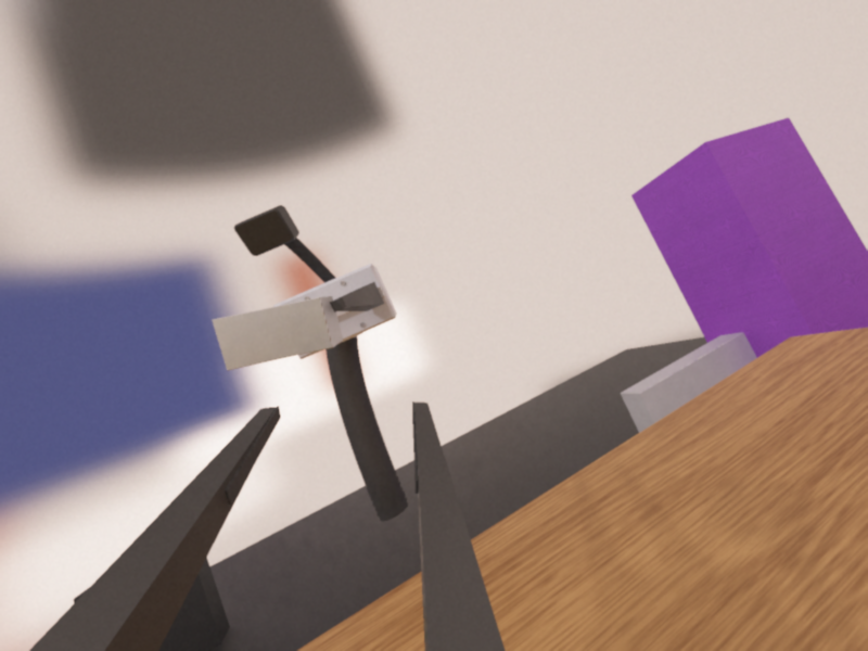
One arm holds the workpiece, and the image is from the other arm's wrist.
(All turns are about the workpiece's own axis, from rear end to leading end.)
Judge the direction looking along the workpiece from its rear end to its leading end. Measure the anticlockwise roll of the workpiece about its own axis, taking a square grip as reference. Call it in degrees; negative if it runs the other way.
+12
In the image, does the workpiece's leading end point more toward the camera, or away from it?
toward
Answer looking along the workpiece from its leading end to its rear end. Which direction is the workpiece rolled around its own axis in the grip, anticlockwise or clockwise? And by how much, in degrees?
clockwise, 12°
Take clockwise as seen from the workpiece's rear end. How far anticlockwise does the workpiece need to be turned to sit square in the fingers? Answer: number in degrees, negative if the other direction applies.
-12
